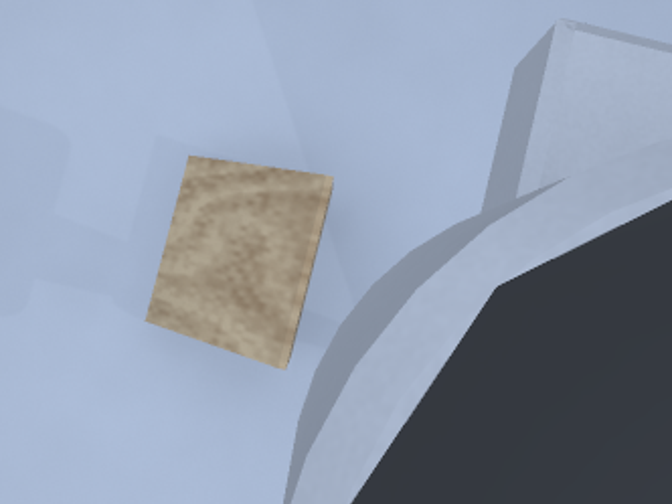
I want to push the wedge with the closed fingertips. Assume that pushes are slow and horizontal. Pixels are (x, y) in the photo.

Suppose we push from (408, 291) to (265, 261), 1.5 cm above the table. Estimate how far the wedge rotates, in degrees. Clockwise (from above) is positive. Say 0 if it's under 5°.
0
